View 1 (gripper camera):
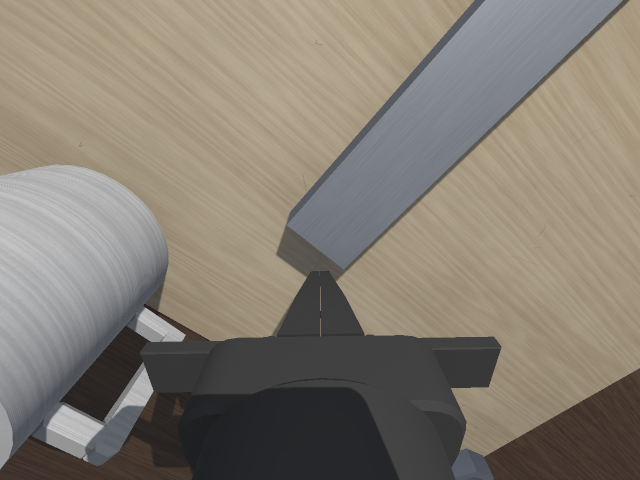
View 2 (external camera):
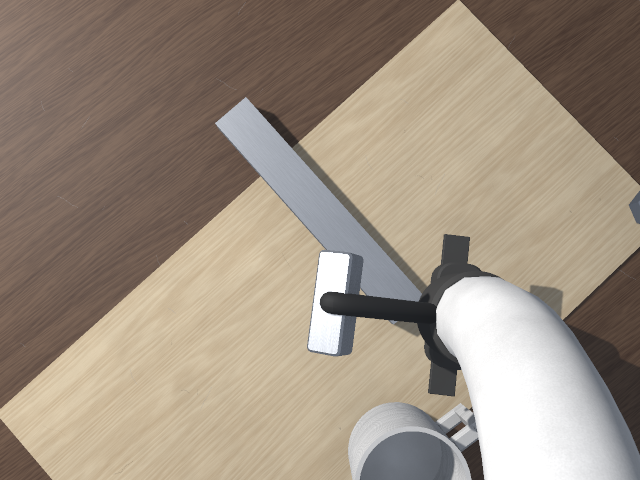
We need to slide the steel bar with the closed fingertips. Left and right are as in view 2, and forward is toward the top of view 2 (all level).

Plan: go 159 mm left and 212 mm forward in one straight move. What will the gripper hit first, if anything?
The steel bar
